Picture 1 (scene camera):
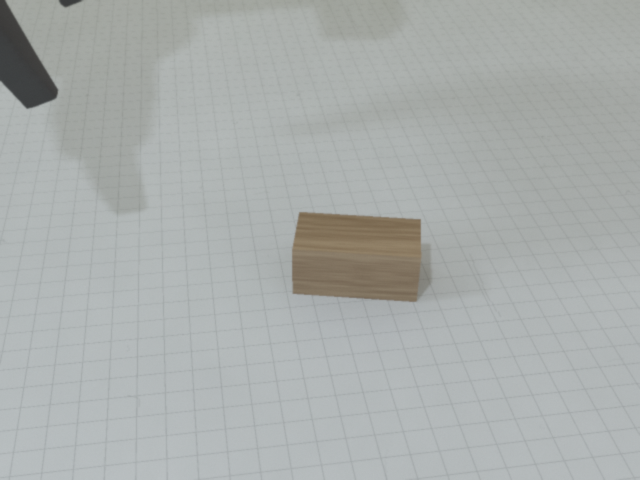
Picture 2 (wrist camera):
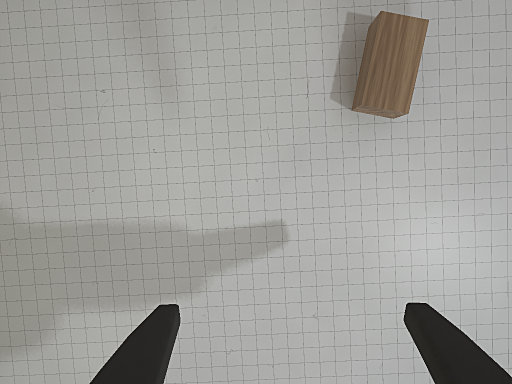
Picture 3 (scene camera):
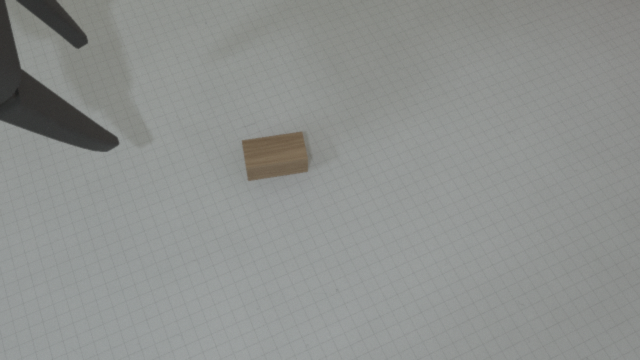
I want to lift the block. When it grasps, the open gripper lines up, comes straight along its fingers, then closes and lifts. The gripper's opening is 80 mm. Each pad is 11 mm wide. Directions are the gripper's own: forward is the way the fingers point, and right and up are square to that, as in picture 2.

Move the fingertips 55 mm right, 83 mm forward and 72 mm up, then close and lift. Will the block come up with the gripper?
Yes
